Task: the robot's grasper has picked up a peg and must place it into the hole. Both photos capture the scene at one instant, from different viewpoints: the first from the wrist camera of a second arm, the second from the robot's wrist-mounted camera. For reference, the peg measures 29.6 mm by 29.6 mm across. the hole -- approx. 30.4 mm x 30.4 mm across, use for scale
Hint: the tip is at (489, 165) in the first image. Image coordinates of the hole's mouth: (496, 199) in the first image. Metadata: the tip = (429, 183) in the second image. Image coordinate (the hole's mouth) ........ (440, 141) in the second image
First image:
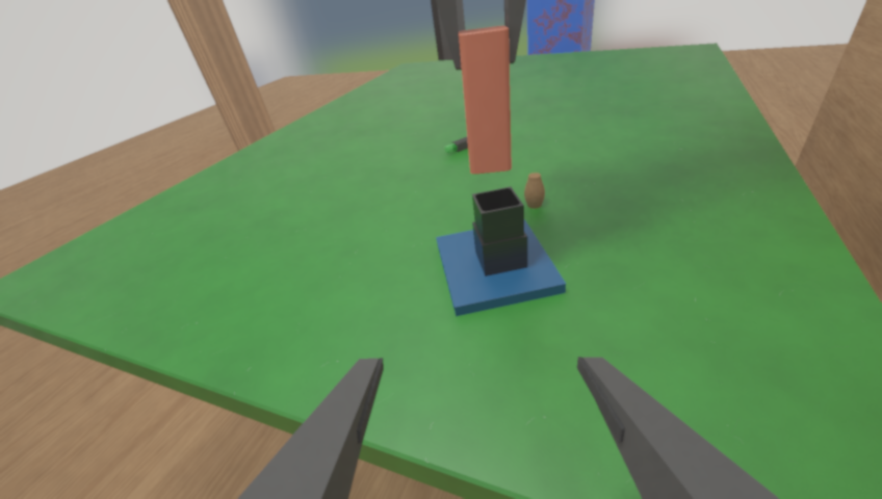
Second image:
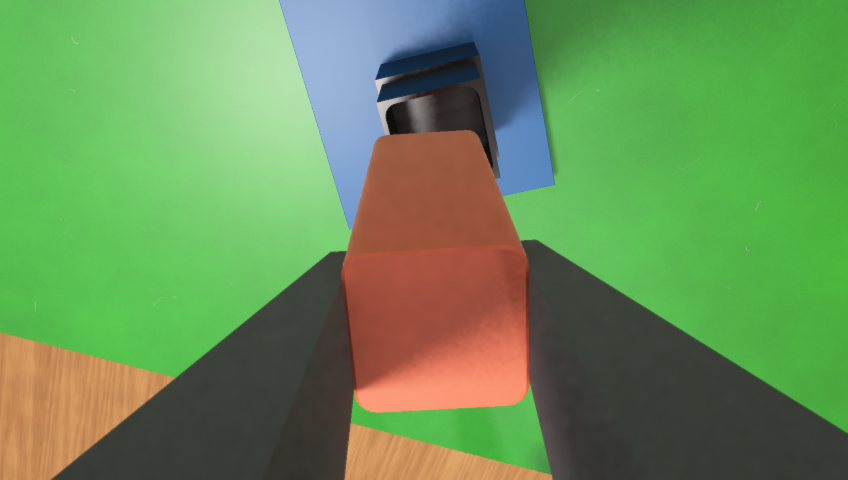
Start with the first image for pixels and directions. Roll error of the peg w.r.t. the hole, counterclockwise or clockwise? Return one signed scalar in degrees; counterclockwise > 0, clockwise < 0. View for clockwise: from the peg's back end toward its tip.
-10

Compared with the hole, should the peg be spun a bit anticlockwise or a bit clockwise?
anticlockwise

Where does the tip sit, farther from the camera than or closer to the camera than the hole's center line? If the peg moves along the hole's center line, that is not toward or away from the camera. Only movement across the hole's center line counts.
Closer

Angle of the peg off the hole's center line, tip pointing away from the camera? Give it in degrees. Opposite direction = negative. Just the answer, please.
-3

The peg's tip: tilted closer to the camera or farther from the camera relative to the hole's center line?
Closer

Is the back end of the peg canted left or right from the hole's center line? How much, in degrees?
Right, 1°

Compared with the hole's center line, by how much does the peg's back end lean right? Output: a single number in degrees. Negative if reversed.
1

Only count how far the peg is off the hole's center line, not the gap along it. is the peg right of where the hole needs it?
no

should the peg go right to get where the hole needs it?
yes

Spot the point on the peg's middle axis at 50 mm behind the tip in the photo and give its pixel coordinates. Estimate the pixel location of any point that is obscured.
(485, 93)

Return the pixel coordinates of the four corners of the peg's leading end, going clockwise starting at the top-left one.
(469, 160), (506, 157), (511, 170), (471, 174)

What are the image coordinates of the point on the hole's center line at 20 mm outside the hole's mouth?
(495, 176)

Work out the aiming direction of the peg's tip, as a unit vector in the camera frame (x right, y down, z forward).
[0.11, 0.83, 0.55]

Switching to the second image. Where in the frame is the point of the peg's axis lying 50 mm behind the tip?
(433, 249)

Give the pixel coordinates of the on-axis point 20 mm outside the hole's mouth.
(441, 160)

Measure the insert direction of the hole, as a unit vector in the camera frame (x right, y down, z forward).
[0.02, -0.42, 0.91]

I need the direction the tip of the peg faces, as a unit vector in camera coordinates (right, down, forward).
[0.00, -0.36, 0.93]

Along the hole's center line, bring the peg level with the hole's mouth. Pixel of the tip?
(428, 151)

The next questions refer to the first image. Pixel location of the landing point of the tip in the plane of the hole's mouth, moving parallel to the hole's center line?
(492, 201)

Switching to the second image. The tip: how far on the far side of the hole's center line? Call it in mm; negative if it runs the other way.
3

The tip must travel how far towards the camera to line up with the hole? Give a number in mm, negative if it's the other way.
3
